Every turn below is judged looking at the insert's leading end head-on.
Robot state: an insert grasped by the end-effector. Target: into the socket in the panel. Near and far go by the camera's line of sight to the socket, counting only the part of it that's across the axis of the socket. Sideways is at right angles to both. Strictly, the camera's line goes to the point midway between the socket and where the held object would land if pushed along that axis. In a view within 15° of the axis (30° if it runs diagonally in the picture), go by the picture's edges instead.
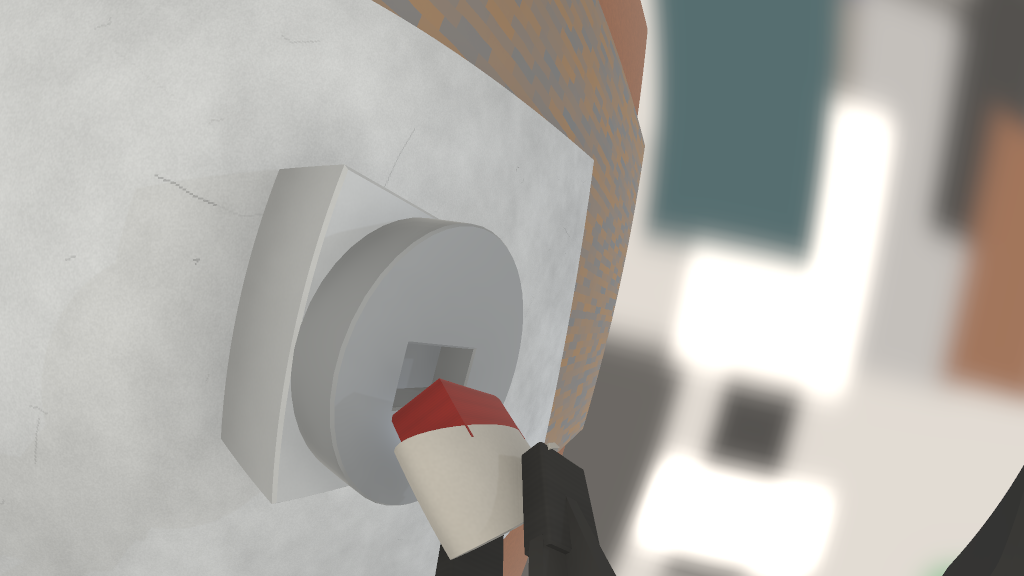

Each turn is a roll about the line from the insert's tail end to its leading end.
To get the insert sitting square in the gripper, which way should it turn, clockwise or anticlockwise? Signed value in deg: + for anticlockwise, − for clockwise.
-11

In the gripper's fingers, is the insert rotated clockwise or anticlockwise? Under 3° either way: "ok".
anticlockwise
